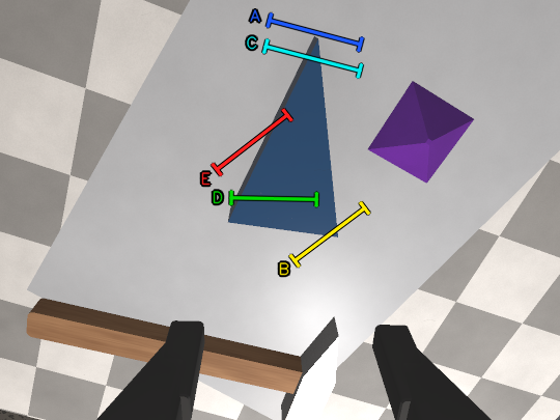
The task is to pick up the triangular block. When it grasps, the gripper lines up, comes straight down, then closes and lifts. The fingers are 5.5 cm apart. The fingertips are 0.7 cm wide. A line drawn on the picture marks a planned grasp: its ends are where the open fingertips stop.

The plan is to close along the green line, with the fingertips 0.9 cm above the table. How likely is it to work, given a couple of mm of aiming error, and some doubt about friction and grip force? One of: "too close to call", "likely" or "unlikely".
unlikely
